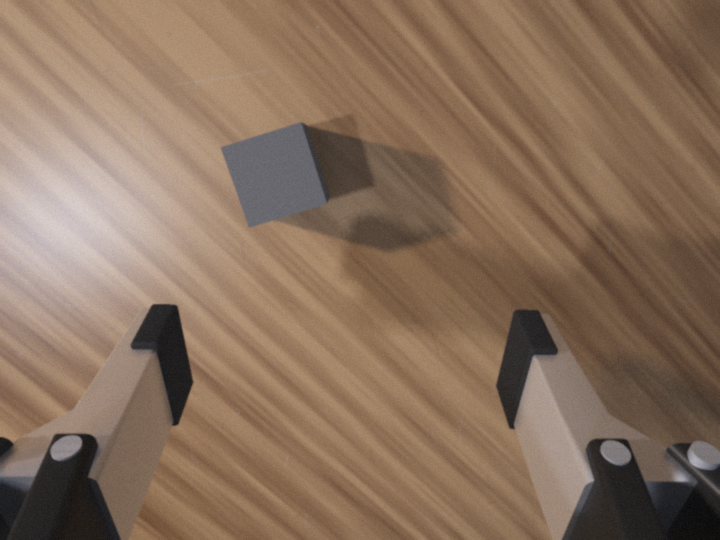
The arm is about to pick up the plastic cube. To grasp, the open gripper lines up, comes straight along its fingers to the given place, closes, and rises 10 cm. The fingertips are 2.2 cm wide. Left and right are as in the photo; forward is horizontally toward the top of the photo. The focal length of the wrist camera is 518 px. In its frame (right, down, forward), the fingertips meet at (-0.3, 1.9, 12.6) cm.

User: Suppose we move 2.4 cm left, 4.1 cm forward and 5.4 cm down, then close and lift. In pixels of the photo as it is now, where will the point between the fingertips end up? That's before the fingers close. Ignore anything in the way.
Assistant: (272, 166)

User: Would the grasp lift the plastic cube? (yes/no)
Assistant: yes

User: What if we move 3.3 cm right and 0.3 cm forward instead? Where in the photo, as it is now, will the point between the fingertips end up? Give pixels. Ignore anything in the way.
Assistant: (481, 334)

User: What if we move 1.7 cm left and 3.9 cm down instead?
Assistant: (294, 301)
